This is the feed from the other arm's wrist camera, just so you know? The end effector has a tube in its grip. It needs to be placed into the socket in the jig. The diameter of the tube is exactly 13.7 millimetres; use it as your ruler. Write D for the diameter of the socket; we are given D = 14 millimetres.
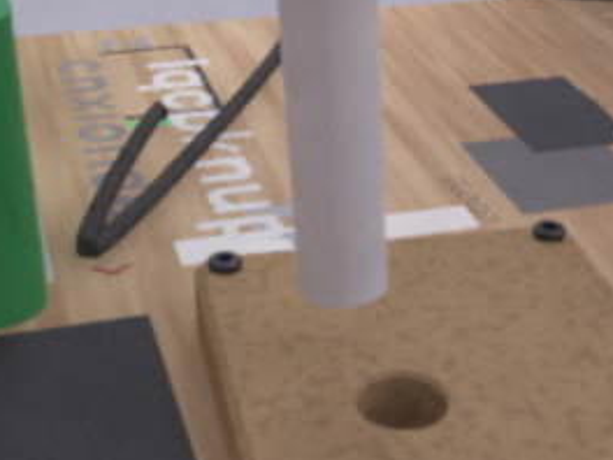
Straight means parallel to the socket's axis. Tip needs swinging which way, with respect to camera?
Away from the camera.

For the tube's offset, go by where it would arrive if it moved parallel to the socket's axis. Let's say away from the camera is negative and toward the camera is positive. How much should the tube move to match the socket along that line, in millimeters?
+10.0 mm

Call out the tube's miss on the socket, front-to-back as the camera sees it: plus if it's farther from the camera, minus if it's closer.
+10.0 mm

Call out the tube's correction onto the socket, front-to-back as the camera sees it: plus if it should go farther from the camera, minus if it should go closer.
-10.0 mm

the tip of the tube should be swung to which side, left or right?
left

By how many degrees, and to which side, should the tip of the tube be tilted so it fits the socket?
4° to the left

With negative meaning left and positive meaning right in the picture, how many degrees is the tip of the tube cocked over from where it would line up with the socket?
4°

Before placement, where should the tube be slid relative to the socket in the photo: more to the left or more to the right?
It should be slid more to the right.
